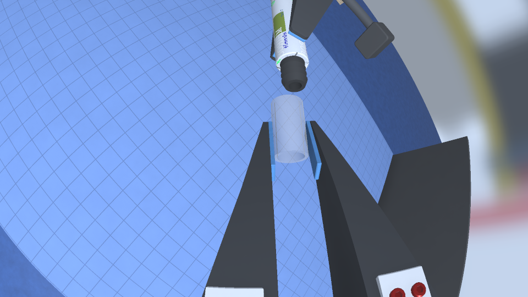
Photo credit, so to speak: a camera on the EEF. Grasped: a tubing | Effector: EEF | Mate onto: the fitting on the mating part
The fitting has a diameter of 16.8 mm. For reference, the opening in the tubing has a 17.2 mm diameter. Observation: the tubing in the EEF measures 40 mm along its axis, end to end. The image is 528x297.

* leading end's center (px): [286, 103]
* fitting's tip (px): [295, 86]
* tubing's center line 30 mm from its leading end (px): [290, 143]
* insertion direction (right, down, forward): [-0.02, -0.92, 0.39]
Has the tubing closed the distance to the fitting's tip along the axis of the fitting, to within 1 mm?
yes
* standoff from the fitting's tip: 0.2 mm
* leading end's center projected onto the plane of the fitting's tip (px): [286, 103]
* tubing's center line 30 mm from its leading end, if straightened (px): [290, 143]
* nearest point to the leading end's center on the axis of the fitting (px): [295, 86]
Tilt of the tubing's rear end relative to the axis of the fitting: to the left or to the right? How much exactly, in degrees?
0°
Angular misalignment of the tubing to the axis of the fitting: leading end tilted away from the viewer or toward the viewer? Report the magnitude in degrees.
0°
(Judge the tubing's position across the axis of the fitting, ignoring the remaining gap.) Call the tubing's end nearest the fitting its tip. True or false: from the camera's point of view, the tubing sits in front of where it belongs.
False
